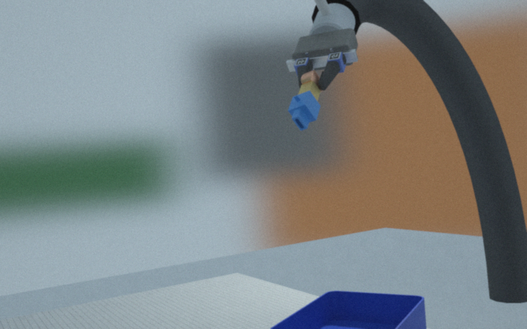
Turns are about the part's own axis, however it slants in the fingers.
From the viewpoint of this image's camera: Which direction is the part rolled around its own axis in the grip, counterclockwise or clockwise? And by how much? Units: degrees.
Counterclockwise, 14°
